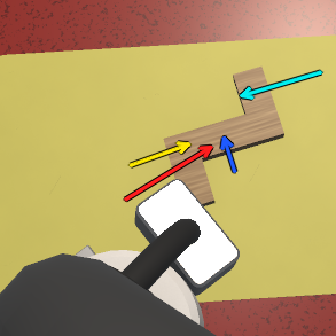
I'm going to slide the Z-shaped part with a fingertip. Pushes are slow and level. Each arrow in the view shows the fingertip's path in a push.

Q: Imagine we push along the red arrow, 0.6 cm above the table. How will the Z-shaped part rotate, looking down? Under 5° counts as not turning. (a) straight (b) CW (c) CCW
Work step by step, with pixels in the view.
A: The push goes from (125, 199) to (210, 147).
In the view, it goes mostly right.
The center of mass is at (224, 138).
The push's line passes through the center of mass.
Pushing right, through the center of mass, slides it with almost no turn.
Answer: a
